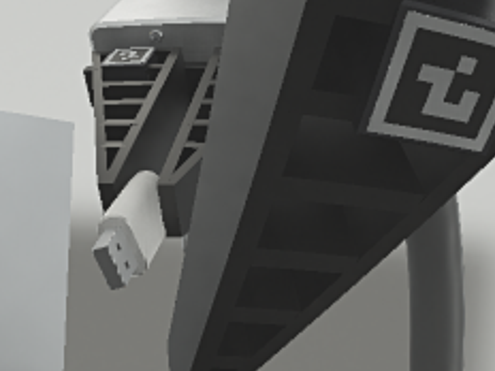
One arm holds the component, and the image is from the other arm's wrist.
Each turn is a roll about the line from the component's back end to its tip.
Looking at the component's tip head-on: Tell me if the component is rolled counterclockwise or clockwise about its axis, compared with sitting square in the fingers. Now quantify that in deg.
Counterclockwise, 18°
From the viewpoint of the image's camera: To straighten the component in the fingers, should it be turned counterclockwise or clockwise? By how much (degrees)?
Clockwise, 18°
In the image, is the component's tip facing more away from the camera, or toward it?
Toward
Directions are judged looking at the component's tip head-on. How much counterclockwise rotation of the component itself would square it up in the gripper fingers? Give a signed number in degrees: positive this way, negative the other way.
-18
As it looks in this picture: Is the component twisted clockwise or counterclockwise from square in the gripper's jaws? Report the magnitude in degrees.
Counterclockwise, 18°
